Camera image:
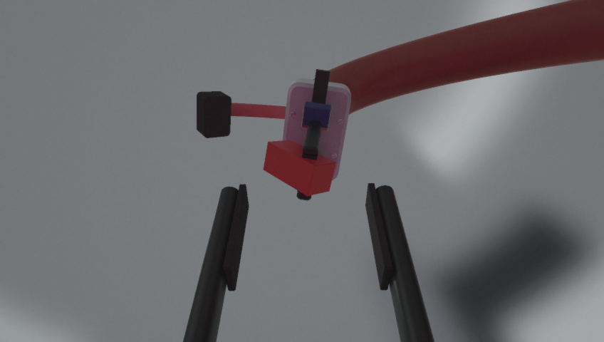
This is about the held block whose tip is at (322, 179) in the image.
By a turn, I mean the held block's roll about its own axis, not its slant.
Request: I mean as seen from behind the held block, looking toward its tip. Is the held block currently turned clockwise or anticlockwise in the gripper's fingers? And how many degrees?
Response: Anticlockwise, 5°
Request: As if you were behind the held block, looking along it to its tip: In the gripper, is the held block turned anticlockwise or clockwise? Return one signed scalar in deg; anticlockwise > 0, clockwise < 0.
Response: 5
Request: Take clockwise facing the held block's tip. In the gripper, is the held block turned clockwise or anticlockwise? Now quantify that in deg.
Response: Clockwise, 5°
